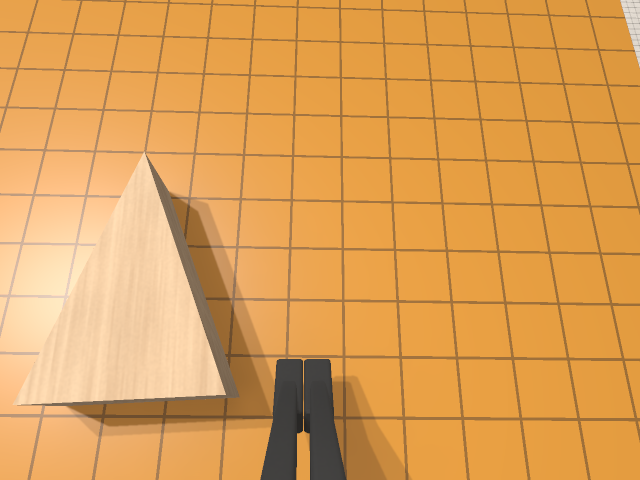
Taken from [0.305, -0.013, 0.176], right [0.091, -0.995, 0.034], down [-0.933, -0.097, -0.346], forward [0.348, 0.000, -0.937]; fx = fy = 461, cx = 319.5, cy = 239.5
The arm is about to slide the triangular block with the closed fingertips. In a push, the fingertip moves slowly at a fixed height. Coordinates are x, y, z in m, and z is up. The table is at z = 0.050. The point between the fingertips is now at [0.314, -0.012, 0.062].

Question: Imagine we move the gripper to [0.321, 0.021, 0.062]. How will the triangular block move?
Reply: It slides, and turns clockwise by about 25° (seen from above).
